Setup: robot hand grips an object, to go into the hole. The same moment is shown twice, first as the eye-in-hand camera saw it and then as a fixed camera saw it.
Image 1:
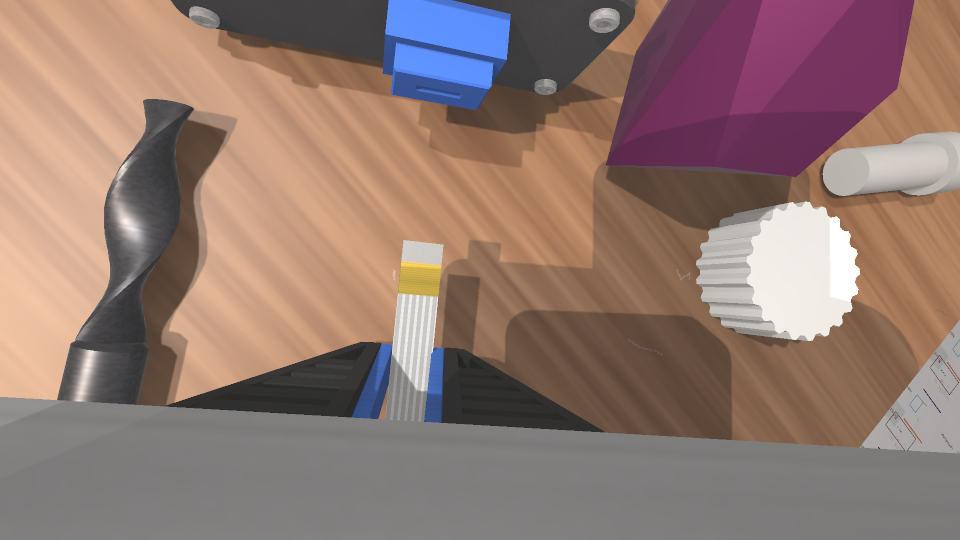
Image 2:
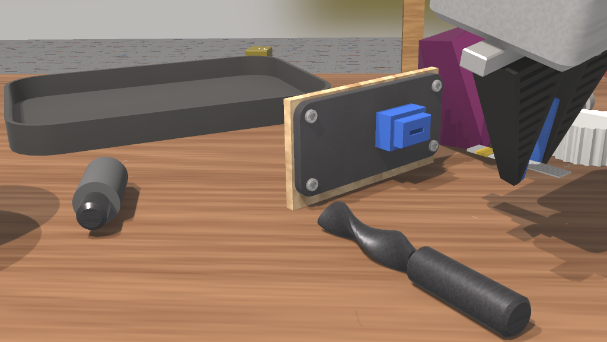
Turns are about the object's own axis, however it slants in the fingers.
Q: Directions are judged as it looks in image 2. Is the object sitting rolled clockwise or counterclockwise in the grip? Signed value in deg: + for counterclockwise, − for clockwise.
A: -9
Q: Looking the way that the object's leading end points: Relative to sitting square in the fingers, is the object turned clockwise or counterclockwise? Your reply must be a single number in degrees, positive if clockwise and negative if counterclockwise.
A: 9
